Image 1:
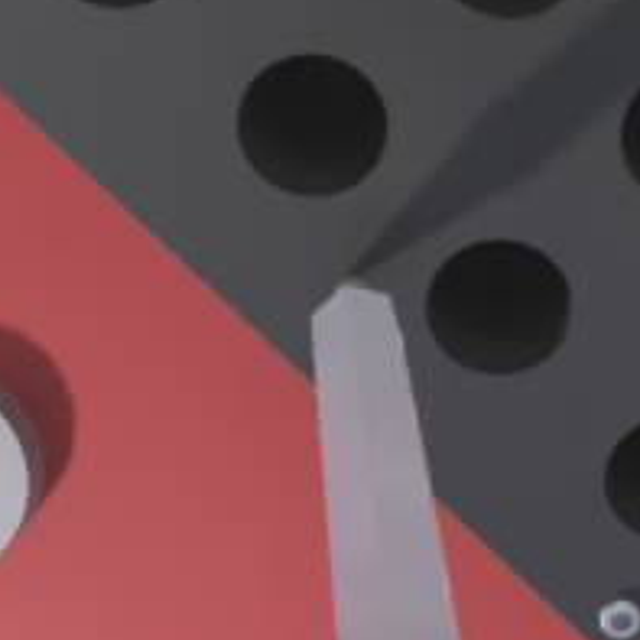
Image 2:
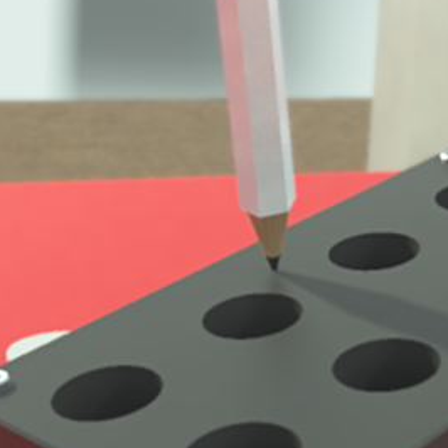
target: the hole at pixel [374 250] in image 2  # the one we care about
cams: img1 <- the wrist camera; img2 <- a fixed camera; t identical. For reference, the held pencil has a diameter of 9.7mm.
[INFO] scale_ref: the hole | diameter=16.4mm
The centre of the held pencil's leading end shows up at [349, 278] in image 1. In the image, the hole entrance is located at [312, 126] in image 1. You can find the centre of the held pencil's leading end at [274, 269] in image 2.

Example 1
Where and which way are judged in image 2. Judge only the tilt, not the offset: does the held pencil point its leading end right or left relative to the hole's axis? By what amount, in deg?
1° left
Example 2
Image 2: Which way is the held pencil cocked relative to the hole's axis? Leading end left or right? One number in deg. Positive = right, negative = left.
-1
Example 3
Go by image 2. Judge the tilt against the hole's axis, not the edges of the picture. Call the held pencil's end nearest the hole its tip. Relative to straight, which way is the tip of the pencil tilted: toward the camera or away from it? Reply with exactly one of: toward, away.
away
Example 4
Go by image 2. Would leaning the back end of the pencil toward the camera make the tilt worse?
Yes
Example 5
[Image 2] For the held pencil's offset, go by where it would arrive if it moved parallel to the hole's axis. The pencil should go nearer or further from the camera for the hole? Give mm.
Further, 3.6 mm.
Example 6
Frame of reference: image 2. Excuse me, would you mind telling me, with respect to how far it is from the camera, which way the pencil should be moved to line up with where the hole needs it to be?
Farther from the camera
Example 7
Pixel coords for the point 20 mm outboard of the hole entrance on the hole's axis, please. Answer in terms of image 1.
[292, 191]
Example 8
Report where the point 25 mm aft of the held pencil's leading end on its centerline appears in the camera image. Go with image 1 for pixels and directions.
[363, 375]
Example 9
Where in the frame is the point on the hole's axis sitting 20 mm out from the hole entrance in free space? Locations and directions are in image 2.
[364, 144]
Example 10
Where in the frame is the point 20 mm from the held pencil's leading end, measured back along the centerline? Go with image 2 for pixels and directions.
[264, 167]
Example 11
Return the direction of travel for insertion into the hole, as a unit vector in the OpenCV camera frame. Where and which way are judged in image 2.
[0.07, 0.94, 0.32]
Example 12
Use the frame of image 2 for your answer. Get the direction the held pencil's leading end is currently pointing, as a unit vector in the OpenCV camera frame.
[0.04, 0.90, 0.44]
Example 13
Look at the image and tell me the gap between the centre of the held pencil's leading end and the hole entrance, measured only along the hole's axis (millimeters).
0.2
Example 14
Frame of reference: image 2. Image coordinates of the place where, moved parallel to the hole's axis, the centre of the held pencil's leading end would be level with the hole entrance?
[274, 270]
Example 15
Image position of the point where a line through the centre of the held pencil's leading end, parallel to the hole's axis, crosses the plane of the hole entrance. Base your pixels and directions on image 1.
[349, 277]
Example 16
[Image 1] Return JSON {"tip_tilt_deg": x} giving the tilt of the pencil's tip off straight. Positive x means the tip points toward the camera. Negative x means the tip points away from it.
{"tip_tilt_deg": -3}
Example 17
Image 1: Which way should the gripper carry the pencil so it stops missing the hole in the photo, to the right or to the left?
It should carry it to the left.
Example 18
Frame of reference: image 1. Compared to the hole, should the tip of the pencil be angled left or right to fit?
Right.
